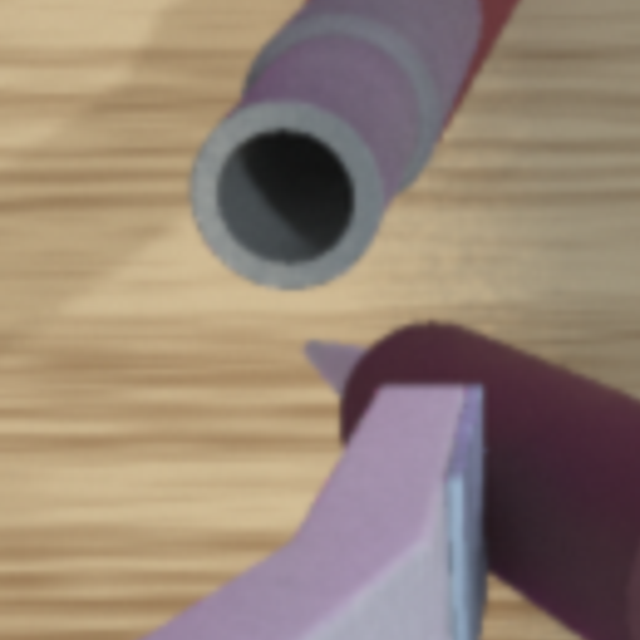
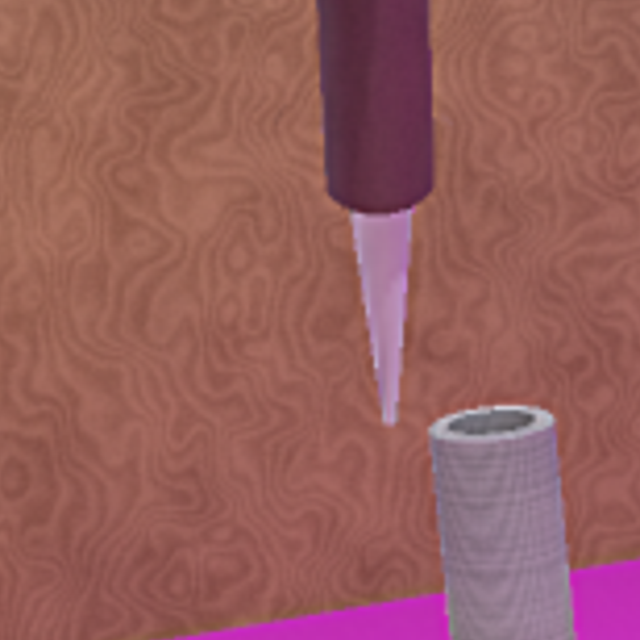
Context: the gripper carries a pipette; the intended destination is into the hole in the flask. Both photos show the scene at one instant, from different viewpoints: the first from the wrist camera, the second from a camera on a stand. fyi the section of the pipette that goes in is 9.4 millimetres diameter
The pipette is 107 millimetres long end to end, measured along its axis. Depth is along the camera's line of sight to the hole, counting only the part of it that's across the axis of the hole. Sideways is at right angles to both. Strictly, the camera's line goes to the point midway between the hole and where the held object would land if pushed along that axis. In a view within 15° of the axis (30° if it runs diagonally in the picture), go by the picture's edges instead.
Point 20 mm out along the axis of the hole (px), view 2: (478, 288)
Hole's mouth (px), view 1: (285, 197)
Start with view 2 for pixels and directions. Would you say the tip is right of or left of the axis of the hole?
Left
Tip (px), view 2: (389, 421)
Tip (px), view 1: (312, 349)
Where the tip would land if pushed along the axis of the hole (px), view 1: (314, 345)
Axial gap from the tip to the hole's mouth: 1.5 mm
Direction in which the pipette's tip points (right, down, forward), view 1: [-0.37, -0.18, 0.91]
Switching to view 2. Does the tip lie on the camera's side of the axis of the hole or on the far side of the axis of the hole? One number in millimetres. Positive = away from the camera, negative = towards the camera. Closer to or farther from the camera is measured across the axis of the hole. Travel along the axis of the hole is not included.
0.7
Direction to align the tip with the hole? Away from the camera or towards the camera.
Towards
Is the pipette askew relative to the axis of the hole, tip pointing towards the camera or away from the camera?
Away
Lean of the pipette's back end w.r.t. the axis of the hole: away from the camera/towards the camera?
Towards
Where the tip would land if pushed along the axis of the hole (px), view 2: (390, 431)
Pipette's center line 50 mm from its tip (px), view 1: (463, 432)
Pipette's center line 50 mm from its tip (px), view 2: (378, 129)
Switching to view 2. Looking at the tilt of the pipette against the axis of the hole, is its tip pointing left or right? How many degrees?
Left, 3 deg
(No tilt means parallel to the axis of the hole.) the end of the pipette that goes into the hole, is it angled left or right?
left
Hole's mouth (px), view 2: (491, 422)
